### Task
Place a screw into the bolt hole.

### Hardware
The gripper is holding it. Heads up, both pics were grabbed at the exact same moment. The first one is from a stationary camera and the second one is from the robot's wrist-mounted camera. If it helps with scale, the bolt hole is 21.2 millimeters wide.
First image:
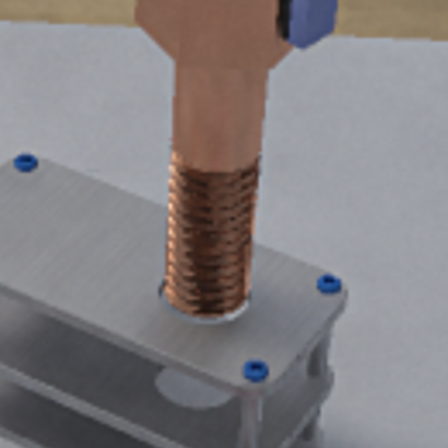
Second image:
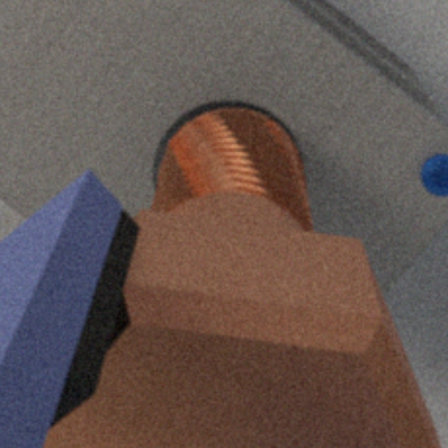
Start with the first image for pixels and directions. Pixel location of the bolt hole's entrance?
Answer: (204, 294)

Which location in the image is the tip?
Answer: (206, 293)

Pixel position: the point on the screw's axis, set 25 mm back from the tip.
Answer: (212, 203)

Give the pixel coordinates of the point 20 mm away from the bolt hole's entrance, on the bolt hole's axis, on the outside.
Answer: (209, 223)

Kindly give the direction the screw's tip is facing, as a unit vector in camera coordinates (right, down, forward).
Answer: [-0.02, 0.63, 0.77]

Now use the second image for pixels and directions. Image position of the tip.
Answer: (232, 174)

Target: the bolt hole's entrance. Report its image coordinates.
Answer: (228, 174)

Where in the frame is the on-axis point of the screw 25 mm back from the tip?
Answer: (230, 232)

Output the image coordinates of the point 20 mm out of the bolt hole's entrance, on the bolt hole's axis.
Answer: (227, 219)

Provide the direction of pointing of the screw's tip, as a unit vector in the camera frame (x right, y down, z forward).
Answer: [0.01, -0.25, 0.97]

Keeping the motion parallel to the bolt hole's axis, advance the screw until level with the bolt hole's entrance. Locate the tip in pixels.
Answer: (232, 173)

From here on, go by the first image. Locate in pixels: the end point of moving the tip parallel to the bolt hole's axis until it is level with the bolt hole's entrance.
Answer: (206, 293)

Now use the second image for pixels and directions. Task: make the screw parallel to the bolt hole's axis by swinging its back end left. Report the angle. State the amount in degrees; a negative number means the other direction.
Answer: 0
